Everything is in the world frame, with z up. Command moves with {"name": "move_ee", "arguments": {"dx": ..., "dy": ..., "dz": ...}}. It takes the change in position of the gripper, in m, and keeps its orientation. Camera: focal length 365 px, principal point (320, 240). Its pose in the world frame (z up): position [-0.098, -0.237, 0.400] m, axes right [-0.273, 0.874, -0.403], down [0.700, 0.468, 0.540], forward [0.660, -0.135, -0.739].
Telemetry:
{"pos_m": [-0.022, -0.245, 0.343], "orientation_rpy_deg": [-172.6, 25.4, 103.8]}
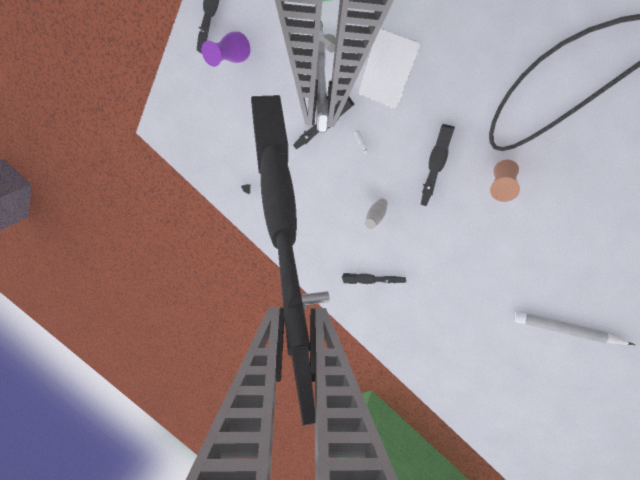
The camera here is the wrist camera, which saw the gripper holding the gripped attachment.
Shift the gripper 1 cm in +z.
{"name": "move_ee", "arguments": {"dx": 0.000, "dy": 0.000, "dz": 0.010}}
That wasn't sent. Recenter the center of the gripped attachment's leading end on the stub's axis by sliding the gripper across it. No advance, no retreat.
{"name": "move_ee", "arguments": {"dx": 0.002, "dy": 0.019, "dz": -0.009}}
